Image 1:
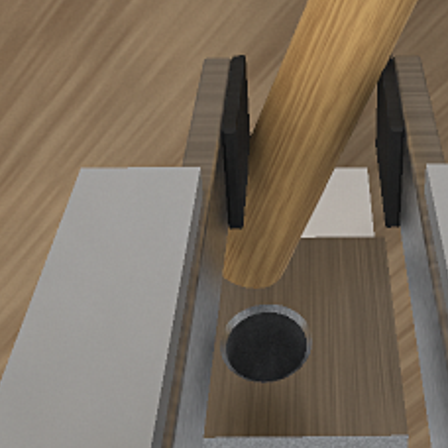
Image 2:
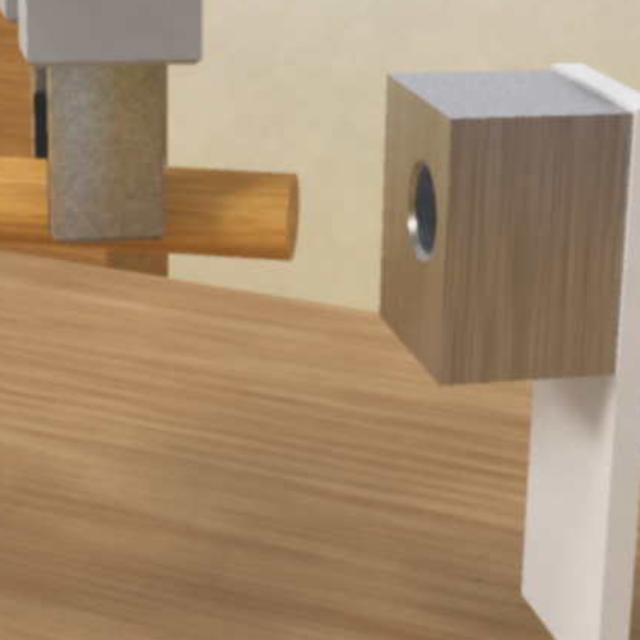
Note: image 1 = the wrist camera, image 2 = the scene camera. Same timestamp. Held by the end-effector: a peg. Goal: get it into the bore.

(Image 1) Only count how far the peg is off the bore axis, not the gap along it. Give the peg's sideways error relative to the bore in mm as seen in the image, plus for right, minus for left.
-2.8 mm
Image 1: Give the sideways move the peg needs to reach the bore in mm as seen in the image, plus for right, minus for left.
+2.8 mm
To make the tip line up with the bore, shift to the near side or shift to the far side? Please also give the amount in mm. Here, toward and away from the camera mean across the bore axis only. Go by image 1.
Far side, 0.2 mm
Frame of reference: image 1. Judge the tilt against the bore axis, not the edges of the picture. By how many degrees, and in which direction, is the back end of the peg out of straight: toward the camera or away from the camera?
3°, toward the camera
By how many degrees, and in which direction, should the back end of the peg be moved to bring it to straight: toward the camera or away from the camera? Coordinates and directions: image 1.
3°, away from the camera
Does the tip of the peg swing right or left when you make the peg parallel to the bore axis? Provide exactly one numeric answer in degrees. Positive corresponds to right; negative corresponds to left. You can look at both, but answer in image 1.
21
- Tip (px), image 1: [246, 253]
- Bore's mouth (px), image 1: [266, 341]
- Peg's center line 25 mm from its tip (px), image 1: [292, 151]
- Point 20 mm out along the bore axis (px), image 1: [262, 267]
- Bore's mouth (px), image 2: [421, 210]
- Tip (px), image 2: [293, 217]
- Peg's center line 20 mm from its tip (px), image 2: [178, 210]
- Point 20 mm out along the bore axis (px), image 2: [311, 215]
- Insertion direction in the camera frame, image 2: [0.97, -0.05, 0.24]
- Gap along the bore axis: 23.8 mm
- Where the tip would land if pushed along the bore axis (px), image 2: [426, 211]
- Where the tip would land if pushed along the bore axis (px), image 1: [252, 343]
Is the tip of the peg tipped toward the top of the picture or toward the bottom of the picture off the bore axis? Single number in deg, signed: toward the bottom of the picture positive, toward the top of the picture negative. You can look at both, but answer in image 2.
6
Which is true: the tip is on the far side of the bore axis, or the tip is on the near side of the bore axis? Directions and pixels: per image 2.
Near side
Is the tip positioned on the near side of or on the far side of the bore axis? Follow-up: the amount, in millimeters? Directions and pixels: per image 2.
Near side, 2.8 mm
